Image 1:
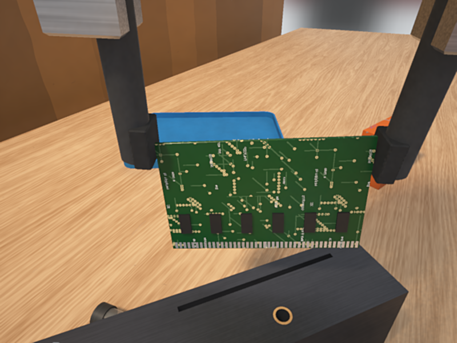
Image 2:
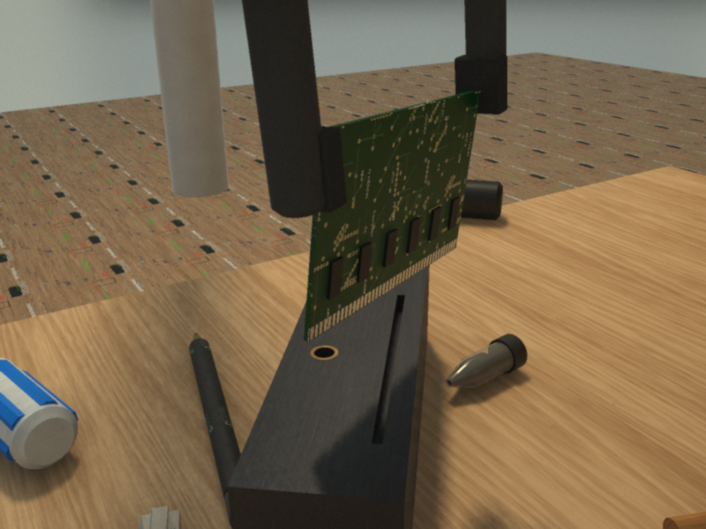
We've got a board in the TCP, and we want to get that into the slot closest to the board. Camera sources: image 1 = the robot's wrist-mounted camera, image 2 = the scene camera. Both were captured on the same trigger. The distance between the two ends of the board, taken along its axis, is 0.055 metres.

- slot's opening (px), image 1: x=261, y=279
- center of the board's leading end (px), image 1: x=263, y=247
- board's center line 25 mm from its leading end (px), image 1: x=263, y=203
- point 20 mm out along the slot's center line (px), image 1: x=263, y=252
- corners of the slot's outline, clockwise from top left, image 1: x=179, y=306, x=328, y=253, x=331, y=257, x=180, y=311
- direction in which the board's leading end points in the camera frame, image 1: [0.06, 0.89, 0.45]
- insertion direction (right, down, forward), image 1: [0.01, 0.85, 0.53]
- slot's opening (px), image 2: x=391, y=356
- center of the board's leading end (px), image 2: x=391, y=287
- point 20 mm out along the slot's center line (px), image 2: x=391, y=299
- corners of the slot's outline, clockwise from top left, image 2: x=397, y=295, x=405, y=296, x=382, y=442, x=371, y=441
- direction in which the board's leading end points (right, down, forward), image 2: [-0.09, 0.91, 0.40]
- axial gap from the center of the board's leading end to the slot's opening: 23.8 mm
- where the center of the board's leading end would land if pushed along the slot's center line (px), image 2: x=391, y=355
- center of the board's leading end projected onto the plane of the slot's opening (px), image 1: x=261, y=280
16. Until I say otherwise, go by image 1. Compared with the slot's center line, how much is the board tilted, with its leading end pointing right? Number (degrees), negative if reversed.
4
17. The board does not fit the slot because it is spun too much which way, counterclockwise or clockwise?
clockwise
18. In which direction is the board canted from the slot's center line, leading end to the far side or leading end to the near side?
near side
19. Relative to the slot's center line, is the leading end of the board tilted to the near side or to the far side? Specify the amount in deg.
near side, 5°
